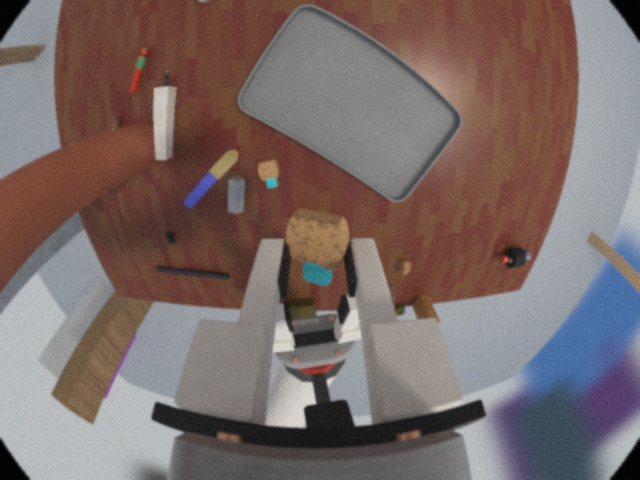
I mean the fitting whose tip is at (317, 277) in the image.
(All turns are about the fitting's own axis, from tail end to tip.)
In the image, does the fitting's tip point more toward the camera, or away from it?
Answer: away

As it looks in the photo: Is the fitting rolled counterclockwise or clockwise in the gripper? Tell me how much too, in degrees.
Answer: clockwise, 22°
